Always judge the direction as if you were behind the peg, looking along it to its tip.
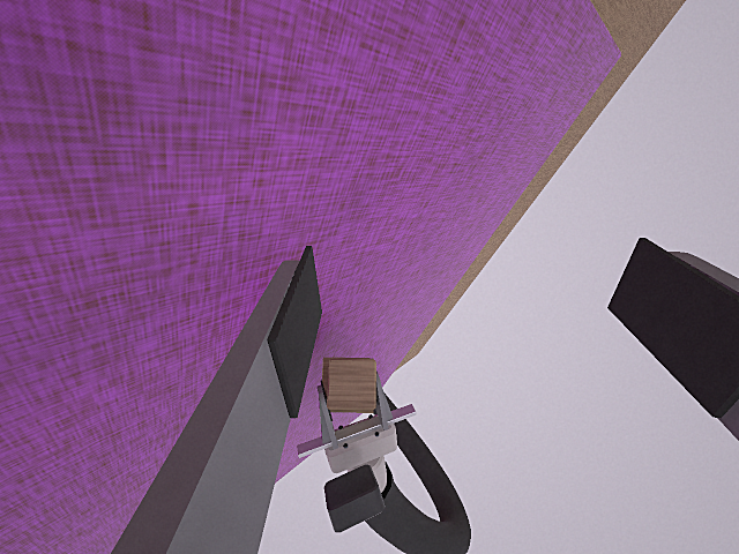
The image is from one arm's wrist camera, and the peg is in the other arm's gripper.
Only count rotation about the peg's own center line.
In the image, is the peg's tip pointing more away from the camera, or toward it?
Toward

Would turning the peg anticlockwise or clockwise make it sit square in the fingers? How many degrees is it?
19° clockwise
